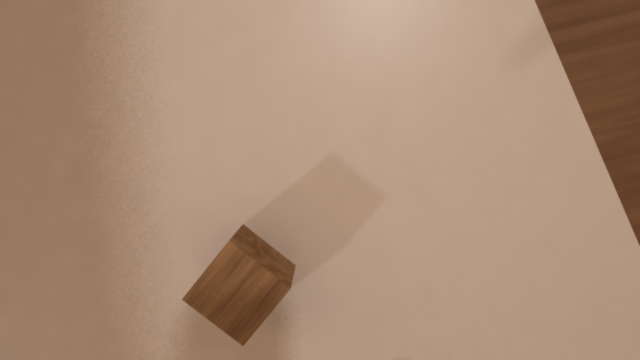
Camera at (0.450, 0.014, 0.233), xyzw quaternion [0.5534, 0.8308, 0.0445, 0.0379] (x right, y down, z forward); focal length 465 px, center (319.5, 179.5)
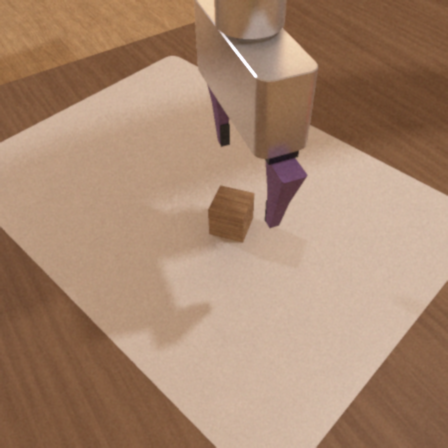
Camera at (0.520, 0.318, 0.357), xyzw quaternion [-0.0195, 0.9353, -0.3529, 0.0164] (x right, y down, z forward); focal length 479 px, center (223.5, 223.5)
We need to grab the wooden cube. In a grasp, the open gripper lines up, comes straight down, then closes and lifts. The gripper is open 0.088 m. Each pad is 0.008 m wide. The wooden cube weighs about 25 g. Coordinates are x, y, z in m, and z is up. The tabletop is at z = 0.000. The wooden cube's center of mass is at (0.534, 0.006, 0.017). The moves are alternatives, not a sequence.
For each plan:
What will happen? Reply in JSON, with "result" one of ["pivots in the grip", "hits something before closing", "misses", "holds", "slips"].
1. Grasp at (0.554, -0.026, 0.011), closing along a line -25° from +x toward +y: {"result": "hits something before closing"}
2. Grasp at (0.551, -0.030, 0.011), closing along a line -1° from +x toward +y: {"result": "misses"}
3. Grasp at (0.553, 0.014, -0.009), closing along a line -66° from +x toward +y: {"result": "hits something before closing"}
